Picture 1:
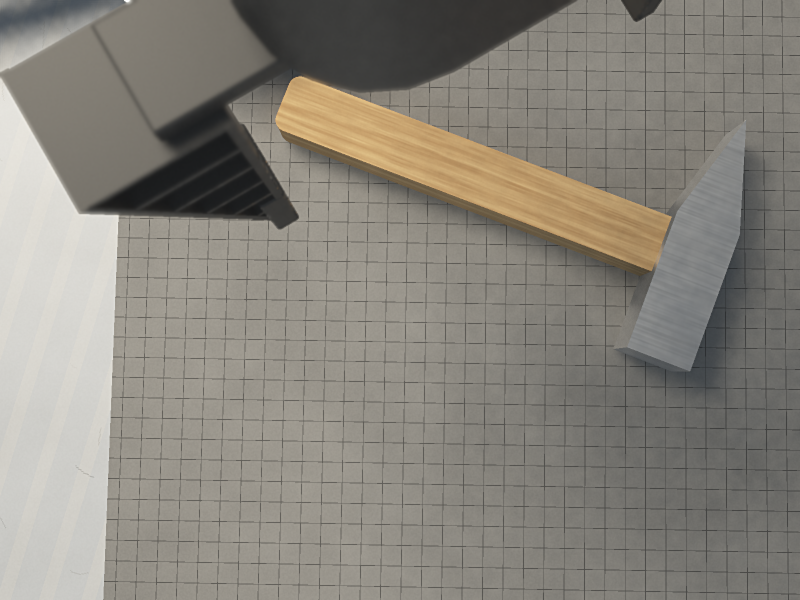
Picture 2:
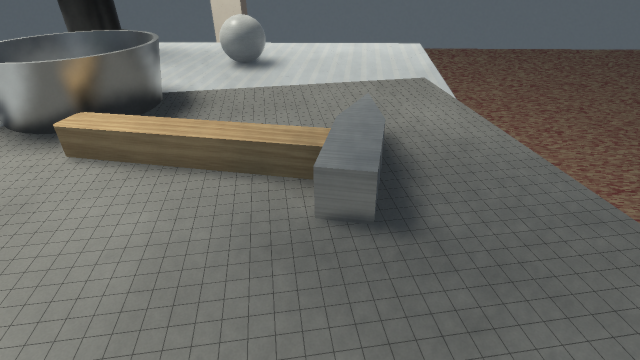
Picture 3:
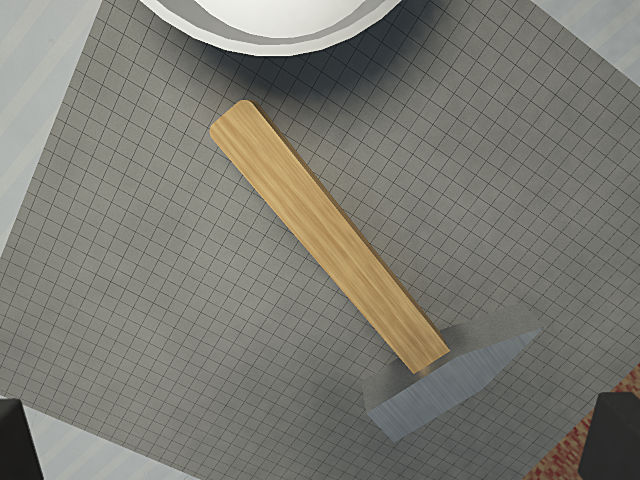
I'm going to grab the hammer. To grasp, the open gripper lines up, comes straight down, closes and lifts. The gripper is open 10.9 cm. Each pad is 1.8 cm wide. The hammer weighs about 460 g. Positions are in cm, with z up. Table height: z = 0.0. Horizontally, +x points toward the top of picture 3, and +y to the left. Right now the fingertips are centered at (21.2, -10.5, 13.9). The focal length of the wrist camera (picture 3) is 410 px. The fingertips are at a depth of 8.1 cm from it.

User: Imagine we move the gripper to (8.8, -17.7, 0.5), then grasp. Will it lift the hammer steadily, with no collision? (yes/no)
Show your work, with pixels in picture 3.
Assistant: Open fingertips: (342, 425) and (521, 423)
Their height above the table: 0.5 cm
Way in: clear.
The fingers overlap it by 2.0 cm from their tips.
They only catch its edge, so the first finger pushes it aside.
Answer: no

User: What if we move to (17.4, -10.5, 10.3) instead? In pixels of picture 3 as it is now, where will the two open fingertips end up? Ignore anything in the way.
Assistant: (137, 444) and (487, 439)

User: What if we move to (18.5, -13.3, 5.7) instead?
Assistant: (248, 332) and (514, 330)
